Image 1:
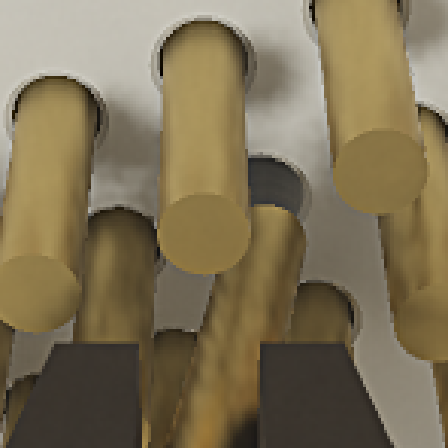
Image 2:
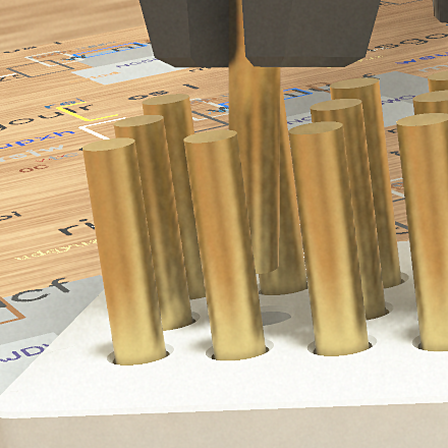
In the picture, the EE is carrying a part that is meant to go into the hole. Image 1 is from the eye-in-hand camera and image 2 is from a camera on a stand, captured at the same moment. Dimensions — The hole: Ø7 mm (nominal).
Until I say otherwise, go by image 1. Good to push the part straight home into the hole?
No. Swing the part's back end 9° right, pivoting on its leading end. Then slide it straight in.
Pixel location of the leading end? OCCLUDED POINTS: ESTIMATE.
(267, 240)
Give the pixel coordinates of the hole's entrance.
(260, 199)
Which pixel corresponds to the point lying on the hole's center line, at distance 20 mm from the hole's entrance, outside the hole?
(267, 333)
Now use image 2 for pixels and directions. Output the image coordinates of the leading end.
(253, 265)
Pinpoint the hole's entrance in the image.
(262, 315)
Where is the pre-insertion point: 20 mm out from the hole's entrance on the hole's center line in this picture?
(242, 160)
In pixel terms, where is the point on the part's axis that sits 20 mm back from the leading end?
(254, 109)
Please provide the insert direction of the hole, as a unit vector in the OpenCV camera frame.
[0.13, 0.96, 0.26]
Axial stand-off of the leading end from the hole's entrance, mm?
6.6 mm
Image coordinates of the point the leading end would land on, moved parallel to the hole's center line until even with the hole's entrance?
(260, 315)
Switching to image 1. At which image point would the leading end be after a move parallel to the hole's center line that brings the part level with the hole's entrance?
(264, 199)
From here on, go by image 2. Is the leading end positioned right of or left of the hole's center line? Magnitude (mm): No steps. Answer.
left, 0.3 mm
